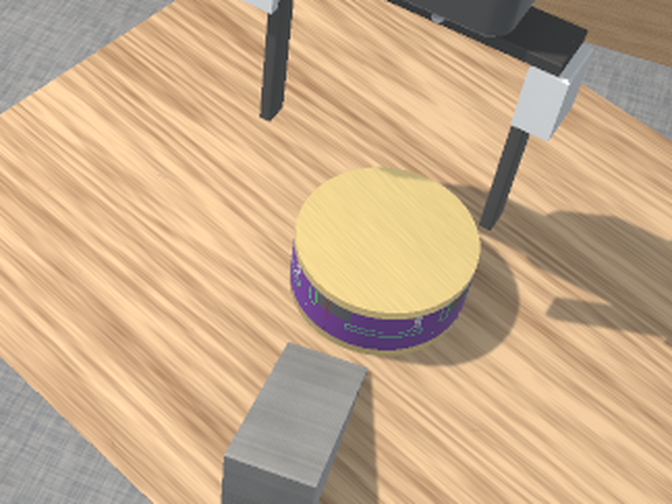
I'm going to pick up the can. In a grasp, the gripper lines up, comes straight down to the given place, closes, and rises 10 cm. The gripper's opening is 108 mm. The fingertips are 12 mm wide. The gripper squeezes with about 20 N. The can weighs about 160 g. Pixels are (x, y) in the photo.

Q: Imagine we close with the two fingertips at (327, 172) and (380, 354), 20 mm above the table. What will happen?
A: It's held firmly, and lifts cleanly.
